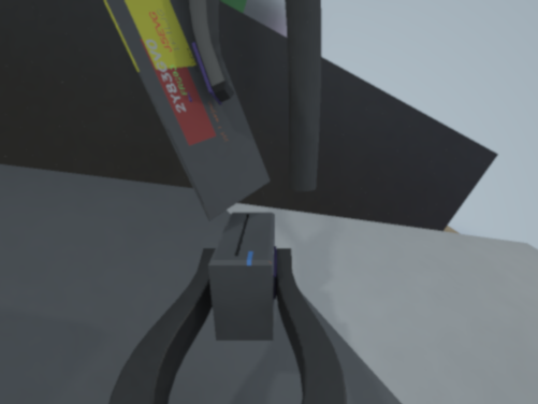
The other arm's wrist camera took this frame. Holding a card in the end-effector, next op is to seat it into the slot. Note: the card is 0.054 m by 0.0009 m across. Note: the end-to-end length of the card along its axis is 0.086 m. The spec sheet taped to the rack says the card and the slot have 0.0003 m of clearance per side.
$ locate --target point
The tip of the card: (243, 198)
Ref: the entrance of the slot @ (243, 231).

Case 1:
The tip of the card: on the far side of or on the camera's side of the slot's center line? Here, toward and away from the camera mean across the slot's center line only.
Far side

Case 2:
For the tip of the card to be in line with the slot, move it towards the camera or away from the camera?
Towards

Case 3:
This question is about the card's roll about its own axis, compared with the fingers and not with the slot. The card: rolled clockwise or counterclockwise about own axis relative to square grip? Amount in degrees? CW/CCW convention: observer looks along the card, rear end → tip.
28 degrees clockwise

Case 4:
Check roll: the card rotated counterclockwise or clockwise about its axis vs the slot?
Clockwise

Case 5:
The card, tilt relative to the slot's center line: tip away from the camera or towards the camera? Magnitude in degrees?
6 degrees towards

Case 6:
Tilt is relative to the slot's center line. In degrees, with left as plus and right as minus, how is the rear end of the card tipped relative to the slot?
+21°

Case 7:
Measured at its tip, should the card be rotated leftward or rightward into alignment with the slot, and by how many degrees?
Leftward, 21°
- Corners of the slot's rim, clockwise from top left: (246, 214), (249, 214), (238, 255), (234, 255)
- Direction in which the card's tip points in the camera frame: [0.36, 0.86, 0.36]
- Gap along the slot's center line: 1.19 cm
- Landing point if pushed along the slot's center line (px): (244, 222)
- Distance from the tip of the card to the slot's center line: 1.37 cm
